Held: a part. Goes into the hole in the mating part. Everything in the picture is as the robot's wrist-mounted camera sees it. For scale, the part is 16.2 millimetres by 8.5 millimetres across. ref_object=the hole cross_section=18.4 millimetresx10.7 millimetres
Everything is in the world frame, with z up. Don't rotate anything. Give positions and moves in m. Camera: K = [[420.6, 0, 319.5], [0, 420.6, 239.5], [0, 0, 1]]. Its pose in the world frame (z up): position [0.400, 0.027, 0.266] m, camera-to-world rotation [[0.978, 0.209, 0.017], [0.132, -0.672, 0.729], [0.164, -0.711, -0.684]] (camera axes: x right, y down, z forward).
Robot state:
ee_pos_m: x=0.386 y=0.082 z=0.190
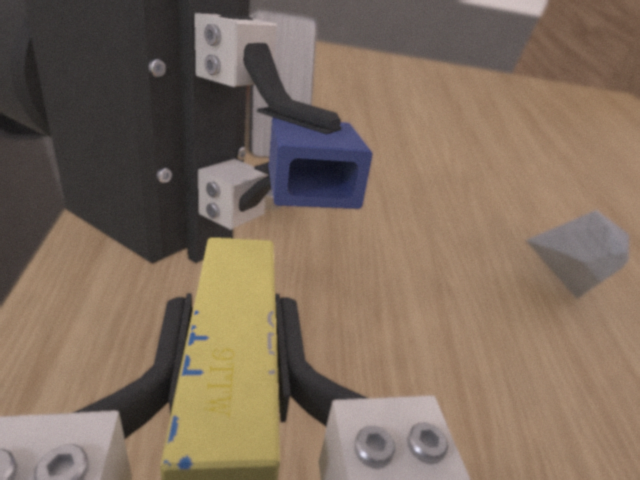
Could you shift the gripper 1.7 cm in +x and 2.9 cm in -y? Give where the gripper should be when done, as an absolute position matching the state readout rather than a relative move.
x=0.403 y=0.053 z=0.190
